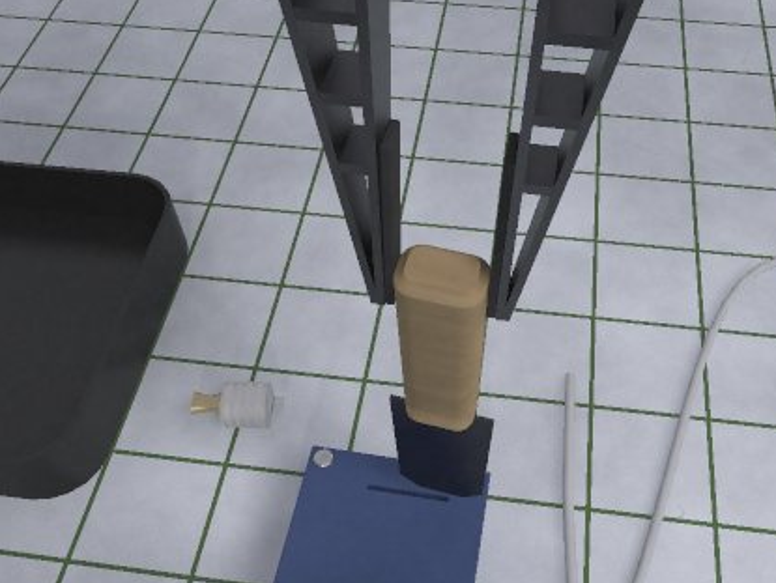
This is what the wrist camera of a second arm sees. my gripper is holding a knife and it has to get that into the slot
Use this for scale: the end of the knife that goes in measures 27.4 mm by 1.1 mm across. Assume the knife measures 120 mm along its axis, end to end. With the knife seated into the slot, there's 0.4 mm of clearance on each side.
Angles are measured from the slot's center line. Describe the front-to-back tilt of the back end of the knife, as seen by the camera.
Leaning toward the camera
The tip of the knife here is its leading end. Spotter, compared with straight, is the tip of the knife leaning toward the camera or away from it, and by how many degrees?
Away from the camera, 7°
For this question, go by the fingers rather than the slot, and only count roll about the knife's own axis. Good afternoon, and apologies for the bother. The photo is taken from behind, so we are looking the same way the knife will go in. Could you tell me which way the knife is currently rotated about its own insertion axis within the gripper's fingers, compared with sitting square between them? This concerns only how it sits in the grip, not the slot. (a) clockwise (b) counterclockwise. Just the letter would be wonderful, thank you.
a
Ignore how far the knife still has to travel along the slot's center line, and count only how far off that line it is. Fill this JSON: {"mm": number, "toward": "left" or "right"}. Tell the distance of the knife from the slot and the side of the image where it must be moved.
{"mm": 11, "toward": "left"}
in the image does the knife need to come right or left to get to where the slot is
left
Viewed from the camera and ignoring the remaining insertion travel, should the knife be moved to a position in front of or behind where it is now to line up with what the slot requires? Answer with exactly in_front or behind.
behind
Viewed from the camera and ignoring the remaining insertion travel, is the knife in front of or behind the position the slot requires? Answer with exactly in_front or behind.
in_front
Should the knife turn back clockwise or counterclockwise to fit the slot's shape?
counterclockwise
